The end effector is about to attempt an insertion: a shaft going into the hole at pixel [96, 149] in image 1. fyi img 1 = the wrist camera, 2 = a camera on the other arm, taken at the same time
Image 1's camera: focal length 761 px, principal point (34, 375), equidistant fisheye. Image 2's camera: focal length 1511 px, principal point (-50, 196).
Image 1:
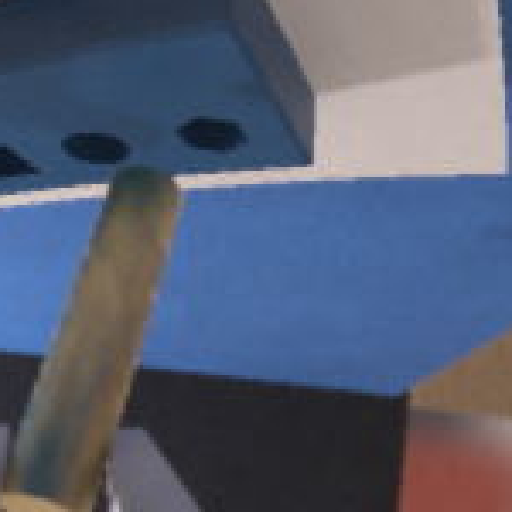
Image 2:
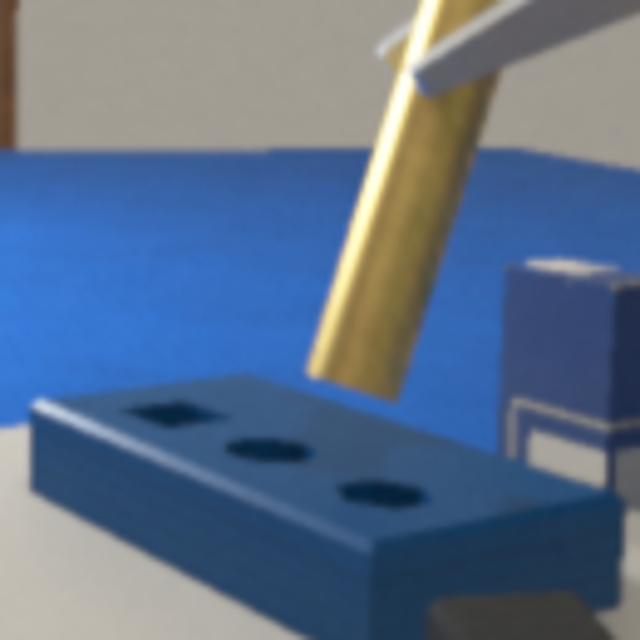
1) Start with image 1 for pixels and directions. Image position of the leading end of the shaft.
(146, 193)

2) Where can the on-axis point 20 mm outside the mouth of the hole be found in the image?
(85, 229)

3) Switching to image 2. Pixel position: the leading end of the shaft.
(351, 389)

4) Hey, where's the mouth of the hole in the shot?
(270, 450)

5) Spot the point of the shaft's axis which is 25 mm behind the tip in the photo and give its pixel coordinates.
(395, 248)

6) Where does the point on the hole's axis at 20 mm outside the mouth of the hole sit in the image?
(273, 340)

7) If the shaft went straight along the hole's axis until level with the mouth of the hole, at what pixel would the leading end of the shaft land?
(348, 471)

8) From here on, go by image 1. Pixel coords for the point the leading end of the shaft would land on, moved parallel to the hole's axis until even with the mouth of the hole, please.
(152, 133)

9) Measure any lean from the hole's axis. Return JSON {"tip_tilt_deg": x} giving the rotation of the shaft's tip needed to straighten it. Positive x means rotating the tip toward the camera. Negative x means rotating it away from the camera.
{"tip_tilt_deg": 18}

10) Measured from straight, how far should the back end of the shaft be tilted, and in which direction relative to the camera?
18°, away from the camera

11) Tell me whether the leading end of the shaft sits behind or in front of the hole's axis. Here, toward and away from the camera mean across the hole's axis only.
In front

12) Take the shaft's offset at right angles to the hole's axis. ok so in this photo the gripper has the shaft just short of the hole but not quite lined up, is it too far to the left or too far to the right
too far to the right

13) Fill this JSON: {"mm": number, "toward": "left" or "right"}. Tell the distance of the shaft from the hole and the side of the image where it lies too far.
{"mm": 12.0, "toward": "right"}

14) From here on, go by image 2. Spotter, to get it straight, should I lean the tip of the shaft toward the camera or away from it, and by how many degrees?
Away from the camera, 13°

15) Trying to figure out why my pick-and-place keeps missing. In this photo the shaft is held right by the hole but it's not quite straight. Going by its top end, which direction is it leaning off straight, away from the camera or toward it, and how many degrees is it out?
Away from the camera, 13°
